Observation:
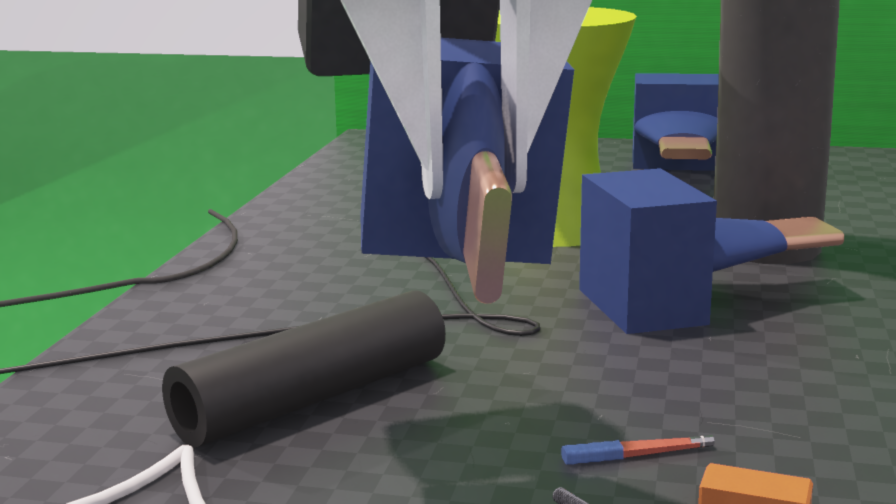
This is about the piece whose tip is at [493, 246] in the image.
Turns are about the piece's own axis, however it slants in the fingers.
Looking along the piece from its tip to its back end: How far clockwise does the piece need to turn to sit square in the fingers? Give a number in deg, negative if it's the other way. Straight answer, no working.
-5
